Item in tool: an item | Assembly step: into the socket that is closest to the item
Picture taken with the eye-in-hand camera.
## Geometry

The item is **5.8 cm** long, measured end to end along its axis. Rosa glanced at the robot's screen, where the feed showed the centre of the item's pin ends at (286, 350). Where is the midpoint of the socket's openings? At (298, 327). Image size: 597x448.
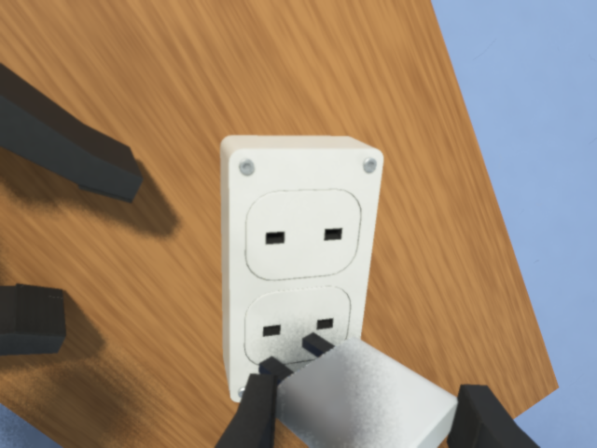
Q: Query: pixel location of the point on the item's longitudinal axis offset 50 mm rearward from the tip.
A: (400, 432)

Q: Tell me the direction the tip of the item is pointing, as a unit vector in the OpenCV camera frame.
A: [-0.71, -0.31, 0.64]

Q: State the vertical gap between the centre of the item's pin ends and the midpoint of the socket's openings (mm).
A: 8.2 mm

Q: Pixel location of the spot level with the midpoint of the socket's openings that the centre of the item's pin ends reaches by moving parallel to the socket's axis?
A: (281, 337)

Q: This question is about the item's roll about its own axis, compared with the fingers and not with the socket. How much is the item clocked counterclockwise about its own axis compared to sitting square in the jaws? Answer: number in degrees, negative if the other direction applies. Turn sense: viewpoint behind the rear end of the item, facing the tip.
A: -1

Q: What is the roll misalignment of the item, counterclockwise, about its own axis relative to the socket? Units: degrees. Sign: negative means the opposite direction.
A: 0

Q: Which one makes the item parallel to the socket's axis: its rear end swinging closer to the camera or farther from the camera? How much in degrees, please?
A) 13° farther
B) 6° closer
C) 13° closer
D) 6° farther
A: C

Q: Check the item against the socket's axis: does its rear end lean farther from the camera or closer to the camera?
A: Farther

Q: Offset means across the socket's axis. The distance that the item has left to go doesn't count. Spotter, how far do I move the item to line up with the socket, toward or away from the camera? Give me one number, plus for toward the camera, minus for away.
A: +0.7 mm

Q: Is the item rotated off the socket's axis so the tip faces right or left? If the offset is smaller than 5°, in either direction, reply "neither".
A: Left

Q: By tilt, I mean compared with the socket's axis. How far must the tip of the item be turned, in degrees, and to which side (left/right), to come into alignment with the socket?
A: 26 degrees, right

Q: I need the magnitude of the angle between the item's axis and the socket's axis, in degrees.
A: 29°
